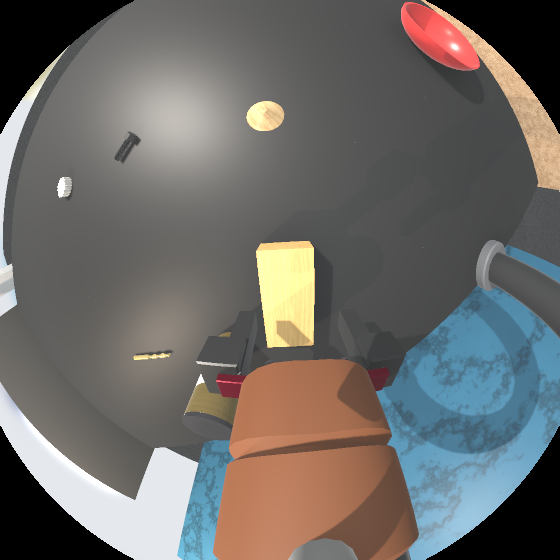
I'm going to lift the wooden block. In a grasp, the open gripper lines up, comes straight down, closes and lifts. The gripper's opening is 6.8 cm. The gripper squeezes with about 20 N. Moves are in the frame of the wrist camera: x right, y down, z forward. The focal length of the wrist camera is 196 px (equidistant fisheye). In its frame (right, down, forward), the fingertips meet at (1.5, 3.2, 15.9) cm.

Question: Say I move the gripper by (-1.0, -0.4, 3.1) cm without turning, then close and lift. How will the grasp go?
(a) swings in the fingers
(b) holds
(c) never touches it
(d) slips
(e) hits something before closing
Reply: c

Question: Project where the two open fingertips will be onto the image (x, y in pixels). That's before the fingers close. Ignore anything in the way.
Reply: (250, 308) and (319, 307)

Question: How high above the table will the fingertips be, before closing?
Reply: 4.3 cm

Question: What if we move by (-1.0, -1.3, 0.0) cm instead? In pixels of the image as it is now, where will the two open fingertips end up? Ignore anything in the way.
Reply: (244, 302) and (327, 301)

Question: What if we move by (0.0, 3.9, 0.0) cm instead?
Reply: (258, 362) and (335, 360)

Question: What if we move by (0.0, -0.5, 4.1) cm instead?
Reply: (261, 306) and (326, 305)

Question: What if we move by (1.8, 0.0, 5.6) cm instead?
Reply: (278, 309) and (338, 307)
